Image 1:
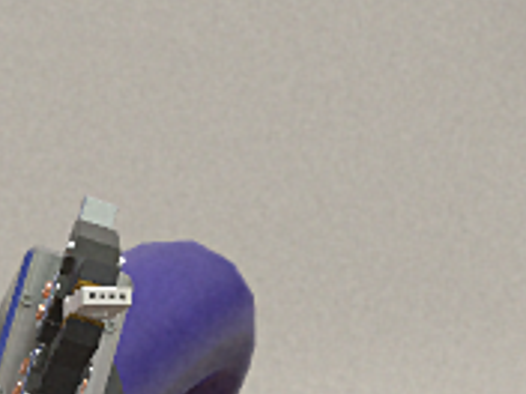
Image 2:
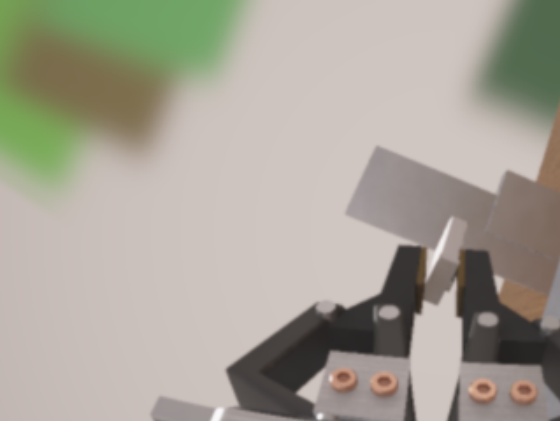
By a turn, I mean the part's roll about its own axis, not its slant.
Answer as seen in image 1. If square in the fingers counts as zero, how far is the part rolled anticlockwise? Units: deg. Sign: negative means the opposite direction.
+18

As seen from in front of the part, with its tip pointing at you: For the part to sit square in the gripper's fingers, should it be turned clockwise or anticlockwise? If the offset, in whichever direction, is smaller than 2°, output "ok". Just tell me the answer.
clockwise
